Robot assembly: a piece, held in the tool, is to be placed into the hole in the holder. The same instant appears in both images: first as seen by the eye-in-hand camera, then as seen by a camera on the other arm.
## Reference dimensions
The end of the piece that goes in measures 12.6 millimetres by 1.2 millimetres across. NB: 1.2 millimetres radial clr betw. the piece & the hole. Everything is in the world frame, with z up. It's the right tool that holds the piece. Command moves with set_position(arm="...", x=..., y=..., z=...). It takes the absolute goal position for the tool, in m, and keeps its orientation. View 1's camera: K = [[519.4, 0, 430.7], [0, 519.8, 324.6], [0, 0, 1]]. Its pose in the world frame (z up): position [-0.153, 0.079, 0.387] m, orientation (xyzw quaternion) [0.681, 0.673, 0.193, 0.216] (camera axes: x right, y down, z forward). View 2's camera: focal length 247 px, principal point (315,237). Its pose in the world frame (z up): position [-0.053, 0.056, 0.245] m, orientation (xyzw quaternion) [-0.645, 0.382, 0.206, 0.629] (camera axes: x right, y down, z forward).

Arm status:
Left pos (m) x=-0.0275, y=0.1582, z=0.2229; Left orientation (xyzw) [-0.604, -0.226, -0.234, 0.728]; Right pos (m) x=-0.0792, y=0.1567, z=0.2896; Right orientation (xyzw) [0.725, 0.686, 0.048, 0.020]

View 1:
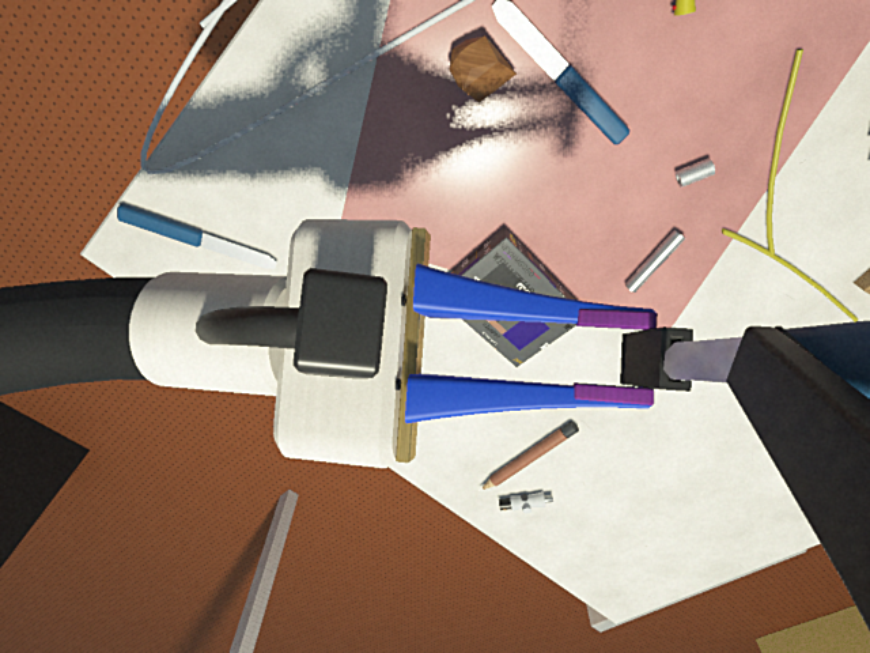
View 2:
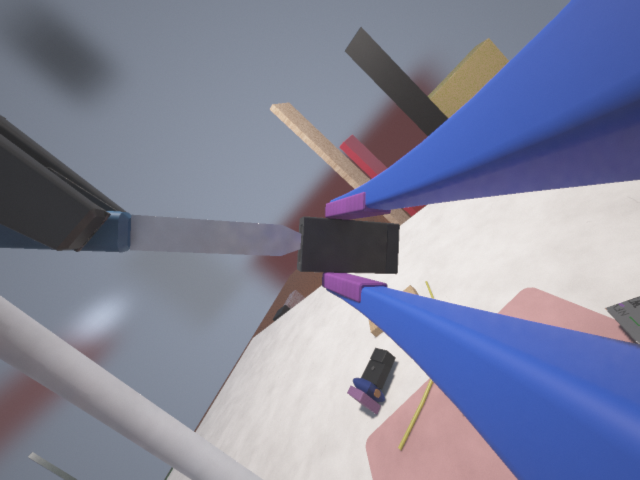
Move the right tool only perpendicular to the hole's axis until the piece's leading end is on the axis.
set_position(arm="right", x=-0.0798, y=0.1610, z=0.2892)
